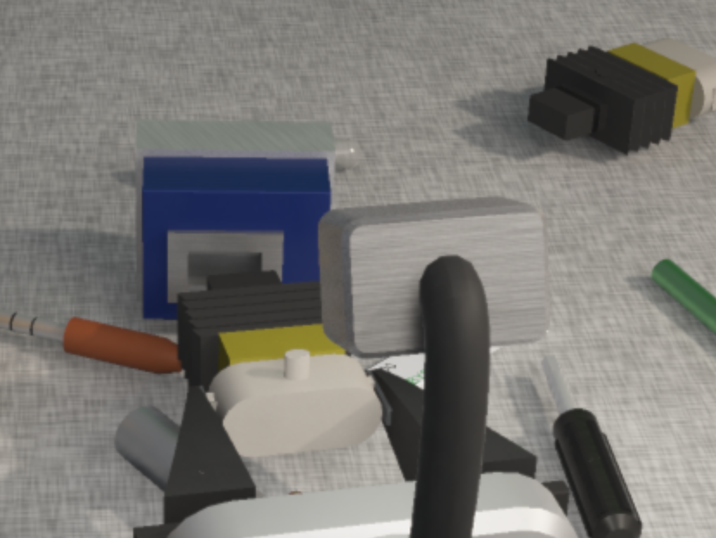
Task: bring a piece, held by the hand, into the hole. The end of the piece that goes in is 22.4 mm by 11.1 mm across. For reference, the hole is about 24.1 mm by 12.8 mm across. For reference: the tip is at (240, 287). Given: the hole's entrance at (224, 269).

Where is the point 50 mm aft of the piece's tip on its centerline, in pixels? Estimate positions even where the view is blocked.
(276, 365)
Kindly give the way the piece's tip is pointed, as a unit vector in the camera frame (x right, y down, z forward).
[-0.23, -0.50, 0.84]
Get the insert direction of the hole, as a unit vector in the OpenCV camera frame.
[-0.03, -0.53, 0.85]
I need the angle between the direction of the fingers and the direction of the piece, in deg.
0.0 degrees
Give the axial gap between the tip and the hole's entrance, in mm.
16.4 mm
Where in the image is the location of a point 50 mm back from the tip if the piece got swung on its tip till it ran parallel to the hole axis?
(243, 369)
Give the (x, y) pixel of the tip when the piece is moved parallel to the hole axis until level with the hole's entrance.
(239, 262)
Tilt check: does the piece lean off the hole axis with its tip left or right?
Left
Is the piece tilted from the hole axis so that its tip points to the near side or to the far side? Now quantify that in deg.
Far side, 0.7 degrees
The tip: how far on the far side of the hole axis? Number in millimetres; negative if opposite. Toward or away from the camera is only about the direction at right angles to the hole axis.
-2.2
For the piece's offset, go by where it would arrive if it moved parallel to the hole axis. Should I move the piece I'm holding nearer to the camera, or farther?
I should move it farther.
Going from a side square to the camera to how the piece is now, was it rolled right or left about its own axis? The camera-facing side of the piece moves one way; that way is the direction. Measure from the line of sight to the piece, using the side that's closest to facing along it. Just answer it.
Right
